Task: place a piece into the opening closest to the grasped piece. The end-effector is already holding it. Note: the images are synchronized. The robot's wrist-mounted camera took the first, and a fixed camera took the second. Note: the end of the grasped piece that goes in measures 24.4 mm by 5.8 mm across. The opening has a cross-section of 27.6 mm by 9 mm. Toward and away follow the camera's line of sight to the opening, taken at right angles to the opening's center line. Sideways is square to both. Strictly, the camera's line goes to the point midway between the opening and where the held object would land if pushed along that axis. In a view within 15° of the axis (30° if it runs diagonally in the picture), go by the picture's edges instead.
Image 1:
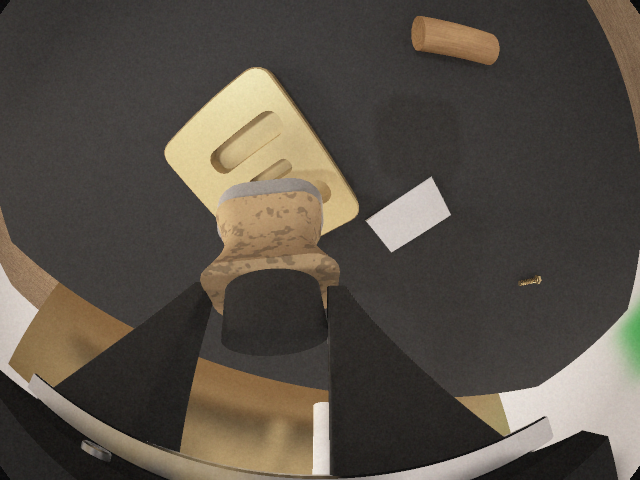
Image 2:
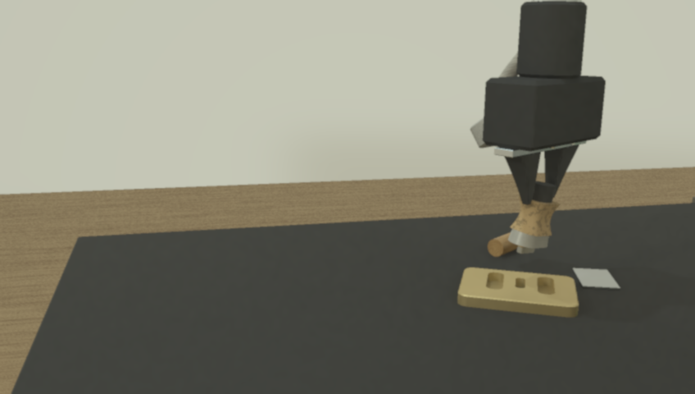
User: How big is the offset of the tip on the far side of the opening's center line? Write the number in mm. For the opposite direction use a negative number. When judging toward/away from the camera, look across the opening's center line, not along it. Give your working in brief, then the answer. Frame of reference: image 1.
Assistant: Image 1: tip at (269, 197), opening at (269, 176)
Image 2: tip at (525, 252), opening at (520, 282)
Let g be the gap along the axis, d the offset away from image 1's camera, and s the offset to the right in image 1
s ≈ 4.4 mm
In image 1 it looks 8.6 mm out along the axis: 0.4 g + 0.92 d - 0.04 s = 8.6
In image 2 it looks 28.7 mm out along the axis: 0.94 g - 0.29 d + 0.17 s = 28.7
Solving: g = 28.8 mm, d = -3.0 mm
=> -3.0
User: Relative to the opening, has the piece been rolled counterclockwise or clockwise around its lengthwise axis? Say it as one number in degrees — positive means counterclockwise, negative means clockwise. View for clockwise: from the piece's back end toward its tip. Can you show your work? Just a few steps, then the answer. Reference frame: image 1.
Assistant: Across its tip, its midline runs from (244, 200) to (295, 195)
Matched to the opening, that would run from (250, 211) to (291, 183)
So it's rolled about 32° clockwise
=> -32
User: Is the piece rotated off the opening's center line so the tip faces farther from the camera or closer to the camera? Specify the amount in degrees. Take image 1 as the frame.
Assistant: closer, 1°
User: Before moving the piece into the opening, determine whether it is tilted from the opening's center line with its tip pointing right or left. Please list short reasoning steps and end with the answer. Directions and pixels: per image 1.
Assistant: Tip at (269, 197)
50 mm back along its center line: (272, 291)
If it were straight, that would be at (240, 279)
The difference has a component of 34.7 px right
At about 3.52 px/mm, that's 34.7 / 3.52 = 9.9 mm
Its back end leans asin(9.9 / 50) = 11° that way, so its tip points left
=> left
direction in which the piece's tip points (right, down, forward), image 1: [-0.16, -0.67, 0.73]
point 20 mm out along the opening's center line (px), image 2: (521, 262)
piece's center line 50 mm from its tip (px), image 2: (539, 200)
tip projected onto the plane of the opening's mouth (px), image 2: (523, 281)
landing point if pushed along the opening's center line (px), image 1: (279, 174)
